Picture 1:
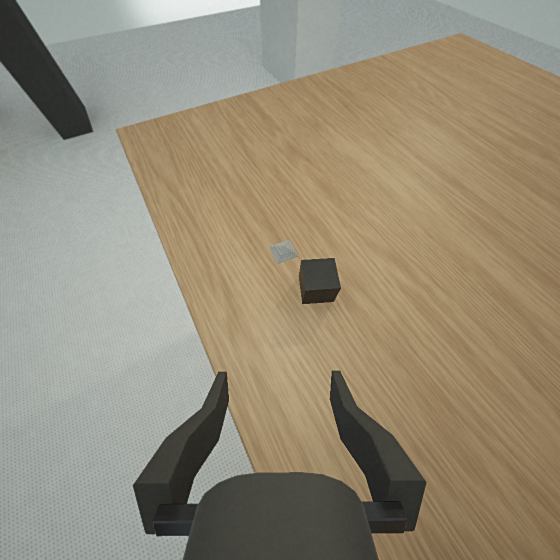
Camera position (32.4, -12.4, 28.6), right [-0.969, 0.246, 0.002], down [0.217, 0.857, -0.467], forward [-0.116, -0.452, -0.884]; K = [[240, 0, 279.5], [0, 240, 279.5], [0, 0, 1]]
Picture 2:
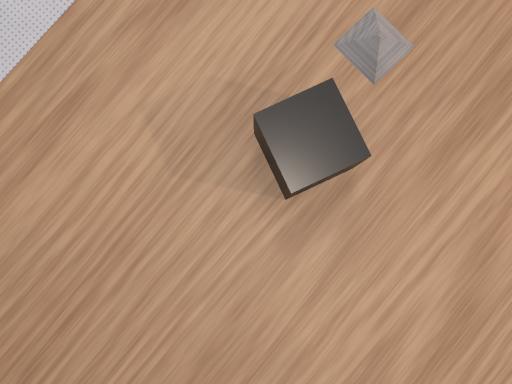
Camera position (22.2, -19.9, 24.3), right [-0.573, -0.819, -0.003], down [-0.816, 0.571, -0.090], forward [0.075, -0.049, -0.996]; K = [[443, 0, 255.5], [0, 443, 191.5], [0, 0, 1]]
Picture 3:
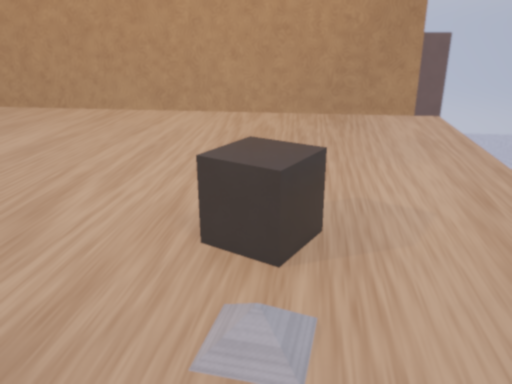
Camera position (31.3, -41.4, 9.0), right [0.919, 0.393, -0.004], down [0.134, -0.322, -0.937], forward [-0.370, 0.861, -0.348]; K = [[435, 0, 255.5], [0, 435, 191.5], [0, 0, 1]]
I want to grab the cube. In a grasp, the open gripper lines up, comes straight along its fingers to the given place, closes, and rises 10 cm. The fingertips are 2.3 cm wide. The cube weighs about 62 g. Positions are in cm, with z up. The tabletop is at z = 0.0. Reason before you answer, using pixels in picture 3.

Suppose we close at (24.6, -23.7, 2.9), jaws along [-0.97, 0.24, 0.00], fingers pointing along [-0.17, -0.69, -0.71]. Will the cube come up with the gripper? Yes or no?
Open fingertips: (219, 161) and (341, 187)
Their height above the table: 2.9 cm
Way in: clear.
The fingers overlap it by 1.8 cm from their tips.
Width at the pads: 4.1 cm
Once gripped, the pads press on it head-on.
Weight: about 62 g
Center of mass: (263, 195)
The pads can hold that.
Answer: Yes
